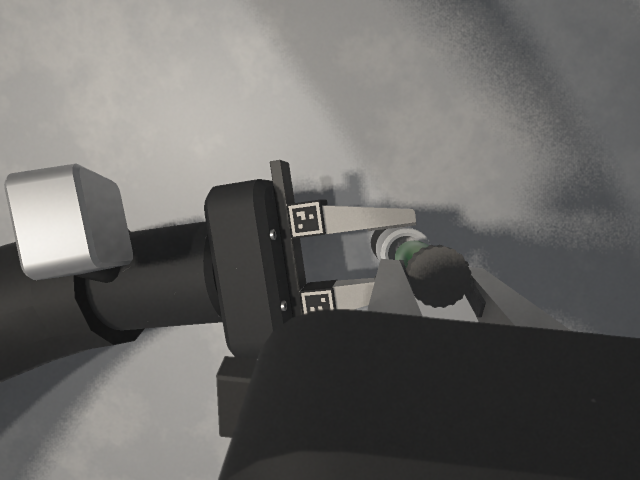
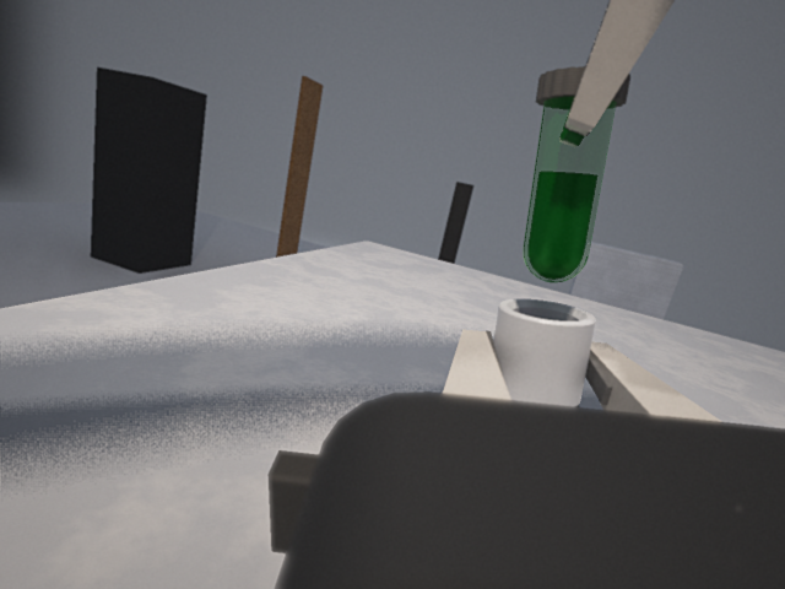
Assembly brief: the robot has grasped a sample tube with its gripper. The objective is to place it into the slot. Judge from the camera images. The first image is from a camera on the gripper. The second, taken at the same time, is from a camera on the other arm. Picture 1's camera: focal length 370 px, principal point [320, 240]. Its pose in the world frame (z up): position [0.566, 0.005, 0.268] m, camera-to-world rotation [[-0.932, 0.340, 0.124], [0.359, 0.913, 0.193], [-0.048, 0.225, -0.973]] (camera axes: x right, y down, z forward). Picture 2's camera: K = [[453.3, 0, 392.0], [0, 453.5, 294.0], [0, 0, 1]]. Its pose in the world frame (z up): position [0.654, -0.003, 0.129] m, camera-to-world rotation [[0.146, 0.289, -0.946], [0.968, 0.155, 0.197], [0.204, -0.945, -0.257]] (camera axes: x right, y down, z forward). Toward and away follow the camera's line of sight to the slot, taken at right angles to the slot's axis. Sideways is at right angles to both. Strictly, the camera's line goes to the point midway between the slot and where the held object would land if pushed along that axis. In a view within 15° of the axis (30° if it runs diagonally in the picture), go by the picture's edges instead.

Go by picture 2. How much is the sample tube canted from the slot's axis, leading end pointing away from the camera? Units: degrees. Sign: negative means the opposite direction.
0.2
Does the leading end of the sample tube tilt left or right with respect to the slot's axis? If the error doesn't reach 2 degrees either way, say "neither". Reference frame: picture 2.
neither
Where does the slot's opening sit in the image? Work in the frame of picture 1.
[406, 254]
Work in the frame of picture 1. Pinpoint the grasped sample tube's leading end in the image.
[410, 256]
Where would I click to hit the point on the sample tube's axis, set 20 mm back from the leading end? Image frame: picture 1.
[420, 263]
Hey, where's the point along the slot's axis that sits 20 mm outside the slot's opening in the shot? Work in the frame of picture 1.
[416, 260]
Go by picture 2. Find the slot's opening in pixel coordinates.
[546, 310]
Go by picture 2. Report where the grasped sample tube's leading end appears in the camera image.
[550, 281]
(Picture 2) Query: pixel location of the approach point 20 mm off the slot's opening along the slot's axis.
[558, 231]
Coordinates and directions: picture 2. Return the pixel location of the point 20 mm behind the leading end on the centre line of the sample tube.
[563, 200]
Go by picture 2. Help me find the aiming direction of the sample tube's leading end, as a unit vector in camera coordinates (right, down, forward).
[-0.08, 0.97, 0.24]
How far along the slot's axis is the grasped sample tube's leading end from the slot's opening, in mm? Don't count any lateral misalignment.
7.4 mm
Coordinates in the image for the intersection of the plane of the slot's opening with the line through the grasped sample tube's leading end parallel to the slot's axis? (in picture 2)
[545, 310]
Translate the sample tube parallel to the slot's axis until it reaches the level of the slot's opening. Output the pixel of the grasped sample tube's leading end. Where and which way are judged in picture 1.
[406, 253]
